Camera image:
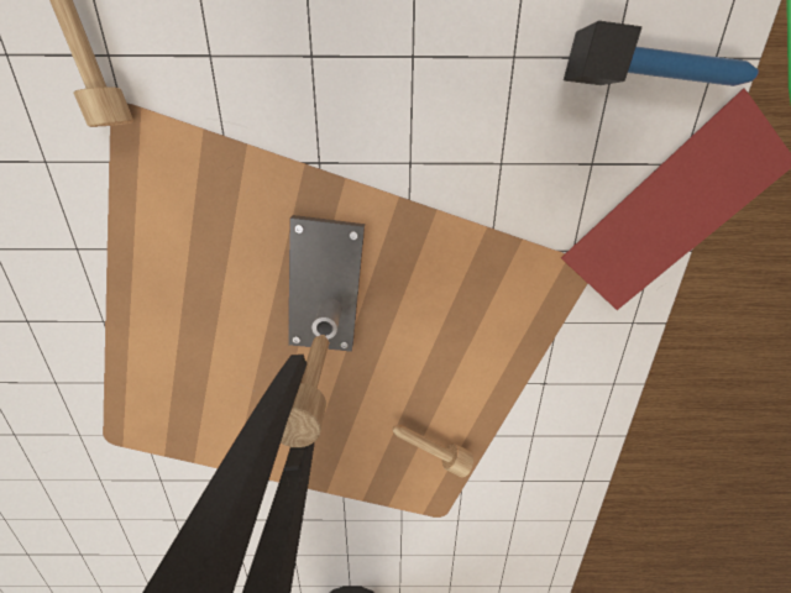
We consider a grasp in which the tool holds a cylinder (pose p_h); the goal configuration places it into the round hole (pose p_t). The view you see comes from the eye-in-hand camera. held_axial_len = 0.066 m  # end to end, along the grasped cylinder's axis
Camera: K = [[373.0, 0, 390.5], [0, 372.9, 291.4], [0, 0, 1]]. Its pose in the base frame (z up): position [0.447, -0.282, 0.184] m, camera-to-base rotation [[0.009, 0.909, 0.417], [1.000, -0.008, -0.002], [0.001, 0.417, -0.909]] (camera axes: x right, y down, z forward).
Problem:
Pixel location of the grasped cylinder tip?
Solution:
(322, 337)

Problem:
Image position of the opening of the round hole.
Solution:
(324, 328)

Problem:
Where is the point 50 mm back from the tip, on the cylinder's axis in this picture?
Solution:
(303, 400)

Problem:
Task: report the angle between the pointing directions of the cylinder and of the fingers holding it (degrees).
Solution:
0 degrees

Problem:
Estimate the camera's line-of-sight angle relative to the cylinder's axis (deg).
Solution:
33 degrees

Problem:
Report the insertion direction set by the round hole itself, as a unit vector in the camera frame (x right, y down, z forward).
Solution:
[0.00, -0.42, 0.91]

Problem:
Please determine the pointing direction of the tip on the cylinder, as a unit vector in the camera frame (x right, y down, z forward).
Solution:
[0.00, -0.41, 0.91]

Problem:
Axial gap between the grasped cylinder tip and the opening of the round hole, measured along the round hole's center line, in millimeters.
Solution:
9.3 mm

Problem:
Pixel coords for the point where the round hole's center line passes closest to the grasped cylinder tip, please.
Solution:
(321, 337)

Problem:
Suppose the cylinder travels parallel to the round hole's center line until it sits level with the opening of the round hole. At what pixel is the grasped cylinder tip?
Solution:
(325, 328)

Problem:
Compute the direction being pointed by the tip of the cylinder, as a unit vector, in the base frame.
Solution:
[0.00, 0.00, -1.00]

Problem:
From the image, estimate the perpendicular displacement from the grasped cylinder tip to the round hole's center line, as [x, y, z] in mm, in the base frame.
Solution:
[-0.2, -0.4, 0.0]

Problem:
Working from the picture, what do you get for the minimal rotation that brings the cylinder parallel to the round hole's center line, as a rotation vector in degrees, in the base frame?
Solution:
[0, 0, 0]

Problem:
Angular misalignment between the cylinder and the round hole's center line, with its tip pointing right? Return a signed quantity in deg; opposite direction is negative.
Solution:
0
